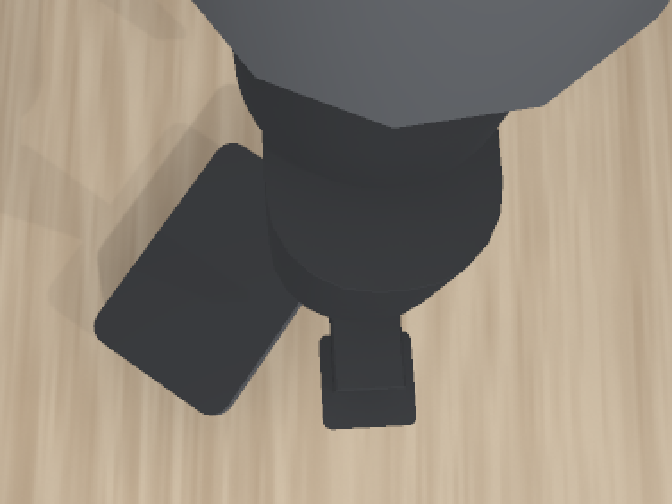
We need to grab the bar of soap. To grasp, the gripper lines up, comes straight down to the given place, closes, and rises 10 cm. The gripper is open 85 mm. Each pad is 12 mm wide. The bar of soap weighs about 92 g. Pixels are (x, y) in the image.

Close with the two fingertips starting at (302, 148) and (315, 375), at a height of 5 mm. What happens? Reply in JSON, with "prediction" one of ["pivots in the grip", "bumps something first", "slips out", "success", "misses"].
{"prediction": "slips out"}
